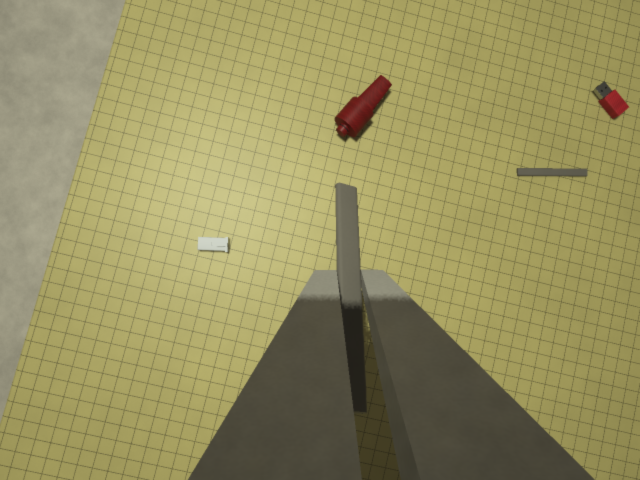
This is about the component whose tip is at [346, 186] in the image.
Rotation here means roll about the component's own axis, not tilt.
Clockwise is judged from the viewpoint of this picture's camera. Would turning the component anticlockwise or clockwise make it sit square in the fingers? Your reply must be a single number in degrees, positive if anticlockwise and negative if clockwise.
+24

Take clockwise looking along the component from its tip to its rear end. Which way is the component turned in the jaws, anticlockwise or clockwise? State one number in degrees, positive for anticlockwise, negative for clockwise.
+24
